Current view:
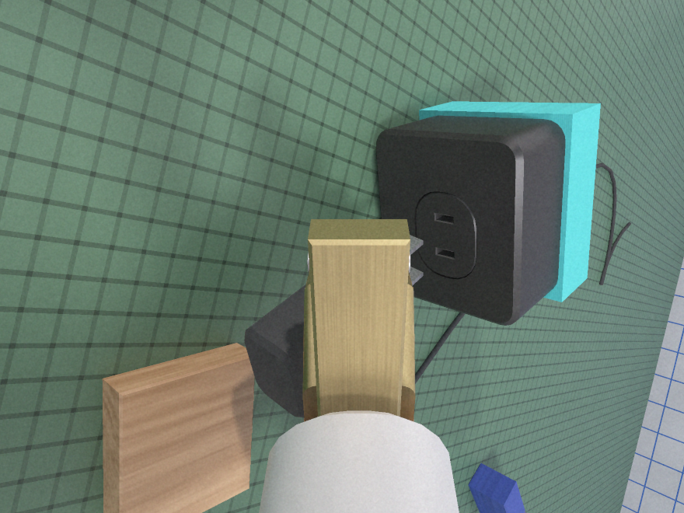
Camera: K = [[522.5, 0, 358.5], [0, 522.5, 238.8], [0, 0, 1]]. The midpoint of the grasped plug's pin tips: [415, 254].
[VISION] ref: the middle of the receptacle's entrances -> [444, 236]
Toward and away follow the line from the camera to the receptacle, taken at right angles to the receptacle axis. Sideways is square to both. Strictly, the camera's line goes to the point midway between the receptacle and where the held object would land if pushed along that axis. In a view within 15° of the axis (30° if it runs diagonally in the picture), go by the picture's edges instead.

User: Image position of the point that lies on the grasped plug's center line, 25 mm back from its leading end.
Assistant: [364, 298]
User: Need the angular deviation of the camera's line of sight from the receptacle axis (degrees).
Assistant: 40
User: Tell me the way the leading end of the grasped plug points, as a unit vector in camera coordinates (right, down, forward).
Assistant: [0.65, -0.49, 0.58]
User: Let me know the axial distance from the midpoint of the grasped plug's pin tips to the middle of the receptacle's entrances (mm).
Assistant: 17.7
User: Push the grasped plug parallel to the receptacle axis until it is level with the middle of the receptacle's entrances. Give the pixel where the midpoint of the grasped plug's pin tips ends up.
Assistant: [447, 236]
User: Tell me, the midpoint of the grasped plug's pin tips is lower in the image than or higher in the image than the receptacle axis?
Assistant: Lower
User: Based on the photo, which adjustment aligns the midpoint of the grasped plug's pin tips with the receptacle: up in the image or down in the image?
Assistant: Up
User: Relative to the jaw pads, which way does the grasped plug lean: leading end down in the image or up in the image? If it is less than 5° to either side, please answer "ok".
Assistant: Up
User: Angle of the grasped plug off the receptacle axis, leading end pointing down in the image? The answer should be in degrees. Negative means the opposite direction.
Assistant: -9
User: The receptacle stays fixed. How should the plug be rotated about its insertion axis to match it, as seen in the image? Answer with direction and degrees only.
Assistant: counterclockwise 11 degrees
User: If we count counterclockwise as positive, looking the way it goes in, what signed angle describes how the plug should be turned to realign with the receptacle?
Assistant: 11°
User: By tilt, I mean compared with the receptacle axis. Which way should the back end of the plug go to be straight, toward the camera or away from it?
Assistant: Toward the camera, by 6°.
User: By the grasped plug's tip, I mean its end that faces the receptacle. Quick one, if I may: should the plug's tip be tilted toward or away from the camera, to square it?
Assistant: Away
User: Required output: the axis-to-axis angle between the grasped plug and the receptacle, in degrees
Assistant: 11
